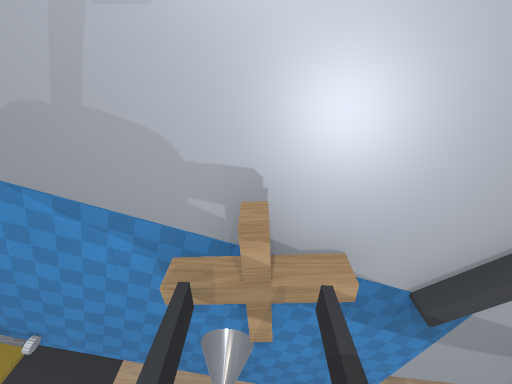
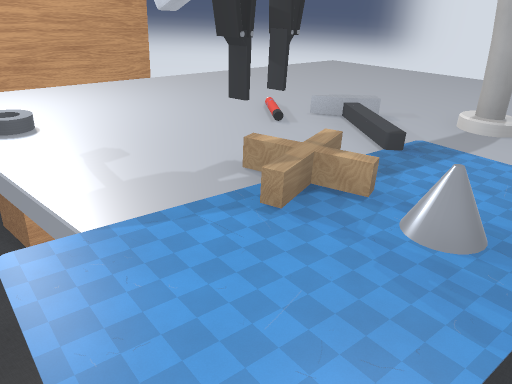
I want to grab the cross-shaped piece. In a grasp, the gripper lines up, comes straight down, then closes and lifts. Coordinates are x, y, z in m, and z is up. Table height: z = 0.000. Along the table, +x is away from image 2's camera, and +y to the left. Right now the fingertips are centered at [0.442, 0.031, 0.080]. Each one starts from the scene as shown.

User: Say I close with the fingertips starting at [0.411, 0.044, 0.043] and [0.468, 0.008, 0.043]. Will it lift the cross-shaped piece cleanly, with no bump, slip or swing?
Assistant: No

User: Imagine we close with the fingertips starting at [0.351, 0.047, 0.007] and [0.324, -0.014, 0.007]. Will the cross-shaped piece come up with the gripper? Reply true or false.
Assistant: true

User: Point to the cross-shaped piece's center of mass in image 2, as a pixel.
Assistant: [306, 162]

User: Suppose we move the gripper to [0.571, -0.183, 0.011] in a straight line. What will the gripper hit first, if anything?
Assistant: The hammer

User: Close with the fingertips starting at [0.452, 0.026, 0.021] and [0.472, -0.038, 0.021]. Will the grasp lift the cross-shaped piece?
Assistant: No

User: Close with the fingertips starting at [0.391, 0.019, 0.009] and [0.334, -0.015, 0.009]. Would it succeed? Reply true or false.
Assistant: true

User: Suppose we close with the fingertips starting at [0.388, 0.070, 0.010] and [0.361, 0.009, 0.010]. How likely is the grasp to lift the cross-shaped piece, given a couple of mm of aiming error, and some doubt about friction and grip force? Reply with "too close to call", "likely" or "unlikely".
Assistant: unlikely

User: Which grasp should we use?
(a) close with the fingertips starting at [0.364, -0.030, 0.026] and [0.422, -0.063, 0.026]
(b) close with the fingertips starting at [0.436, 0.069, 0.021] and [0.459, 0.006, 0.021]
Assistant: (a)

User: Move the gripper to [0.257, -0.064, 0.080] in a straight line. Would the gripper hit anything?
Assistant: No

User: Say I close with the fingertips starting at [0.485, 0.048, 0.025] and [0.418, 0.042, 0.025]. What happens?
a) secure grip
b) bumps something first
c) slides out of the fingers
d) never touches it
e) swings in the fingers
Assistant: c

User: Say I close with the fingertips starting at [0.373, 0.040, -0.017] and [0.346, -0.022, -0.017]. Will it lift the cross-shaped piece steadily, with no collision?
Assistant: No.
